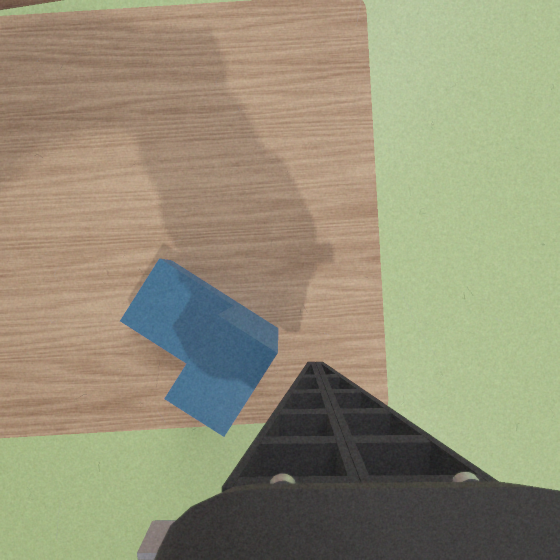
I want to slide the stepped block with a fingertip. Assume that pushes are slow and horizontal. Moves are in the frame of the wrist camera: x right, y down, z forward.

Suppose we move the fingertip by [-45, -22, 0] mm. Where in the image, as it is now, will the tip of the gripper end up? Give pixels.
[225, 330]

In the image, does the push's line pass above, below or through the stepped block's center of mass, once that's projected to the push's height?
Above it

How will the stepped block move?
It slides, and turns counterclockwise by about 25° (seen from above).

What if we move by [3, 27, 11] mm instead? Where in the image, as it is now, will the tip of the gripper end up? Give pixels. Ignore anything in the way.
[316, 414]

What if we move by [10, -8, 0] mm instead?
[335, 357]

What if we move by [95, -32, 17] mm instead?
[473, 306]

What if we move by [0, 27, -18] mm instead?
[321, 455]
